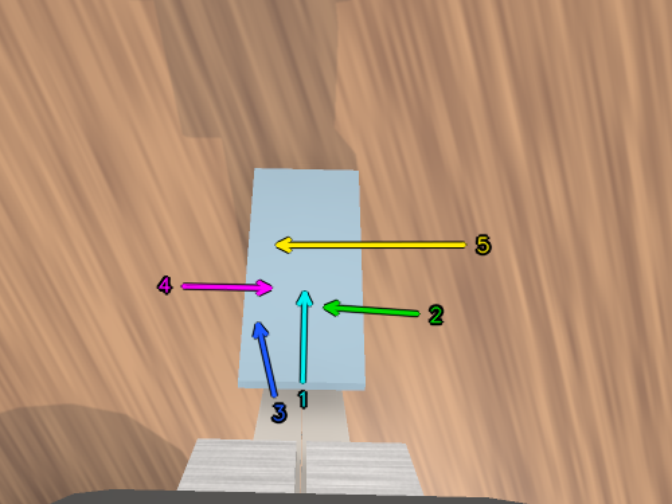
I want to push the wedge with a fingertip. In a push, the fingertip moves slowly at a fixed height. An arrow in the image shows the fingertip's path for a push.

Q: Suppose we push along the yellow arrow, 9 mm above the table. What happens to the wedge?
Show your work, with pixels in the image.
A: The push goes from (463, 244) to (278, 245).
In the image, it goes mostly left.
The center of mass is at (304, 287). Projected to the push's height, it's at (304, 282).
The push's line passes above the center of mass.
Pushing left, above the center of mass, turns it counterclockwise.
Answer: It slides, and turns counterclockwise by about 30° (seen from above).
